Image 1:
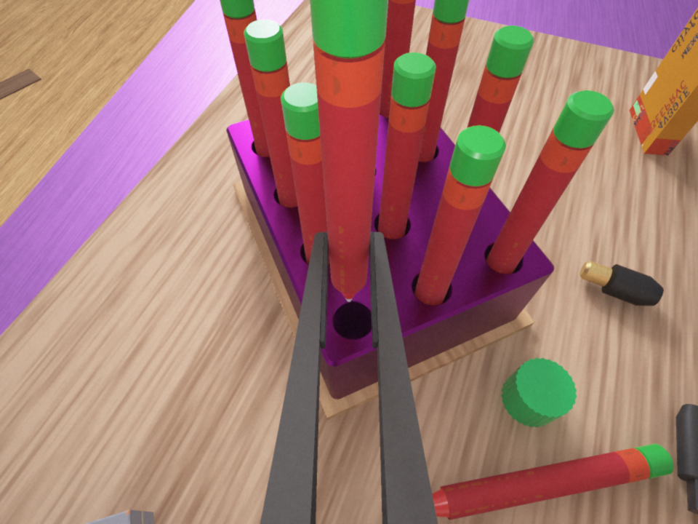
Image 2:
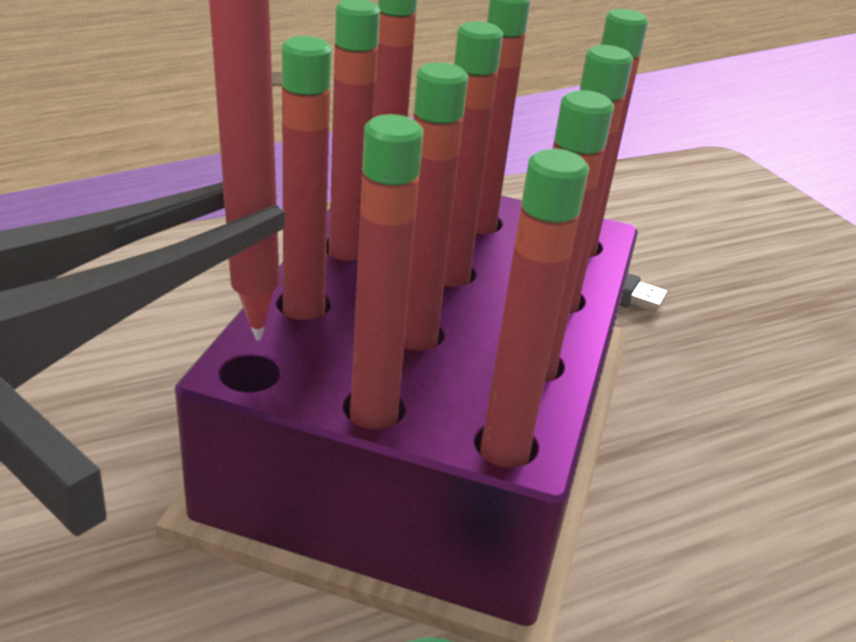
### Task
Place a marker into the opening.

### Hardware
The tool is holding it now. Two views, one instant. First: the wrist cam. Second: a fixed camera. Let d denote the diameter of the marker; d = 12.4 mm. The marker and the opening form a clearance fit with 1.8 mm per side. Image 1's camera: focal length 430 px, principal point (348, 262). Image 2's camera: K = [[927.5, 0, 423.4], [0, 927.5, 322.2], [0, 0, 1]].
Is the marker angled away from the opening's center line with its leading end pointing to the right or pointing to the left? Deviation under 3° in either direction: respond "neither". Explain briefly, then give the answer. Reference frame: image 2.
Leading end at (258, 338)
50 mm back along its center line: (248, 170)
If it were straight, that would be at (254, 168)
The difference has a component of 5.3 px to the left
At about 4.35 px/mm, that's 5.3 / 4.35 = 1.2 mm
Its top leans asin(1.2 / 50) = 1° that way, so its leading end points to the right
Answer: neither
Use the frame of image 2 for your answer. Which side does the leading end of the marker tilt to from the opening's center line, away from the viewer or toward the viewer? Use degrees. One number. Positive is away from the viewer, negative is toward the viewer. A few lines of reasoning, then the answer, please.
If it were straight, the marker would be seen about 53° from end-on
It's seen about 52° from end-on
Its top leans 53 - 52 = 1° toward the viewer, so its leading end points away from the viewer
Answer: +1
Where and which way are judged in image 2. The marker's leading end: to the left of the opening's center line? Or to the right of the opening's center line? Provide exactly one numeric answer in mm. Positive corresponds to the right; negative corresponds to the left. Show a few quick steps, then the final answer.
Leading end at (258, 338), opening at (250, 372)
Gap along the axis ≈ 8.0 mm
Pushed straight in, it lands at (259, 362)
Its miss has a component of 9.2 px to the right
Scale that way ≈ 3.78 px/mm
Offset = 9.2 / 3.78 = 2.4 mm
Answer: +2.4
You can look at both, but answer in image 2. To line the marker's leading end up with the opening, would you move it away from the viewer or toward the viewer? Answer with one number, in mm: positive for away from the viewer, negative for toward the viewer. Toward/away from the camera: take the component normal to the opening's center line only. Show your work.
Image 2: leading end at (258, 338), opening at (250, 372)
Image 1: leading end at (349, 300), opening at (353, 319)
Let g be the gap along the axis, d the offset away from image 2's camera, and s the offset to the right in image 2
s ≈ 2.4 mm
In image 2 it looks 8.8 mm out along the axis: 0.77 g + 0.63 d = 8.8
In image 1 it looks -1.8 mm across the axis (right is positive): -0.79 d + 0.61 s = -1.8
Solving: g = 8.0 mm, d = 4.1 mm
Answer: -4.1
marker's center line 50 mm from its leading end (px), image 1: (348, 224)
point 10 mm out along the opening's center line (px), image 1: (353, 308)
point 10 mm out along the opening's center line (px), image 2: (249, 342)
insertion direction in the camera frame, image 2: [-0.08, 0.81, 0.58]
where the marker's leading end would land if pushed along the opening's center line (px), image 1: (349, 309)
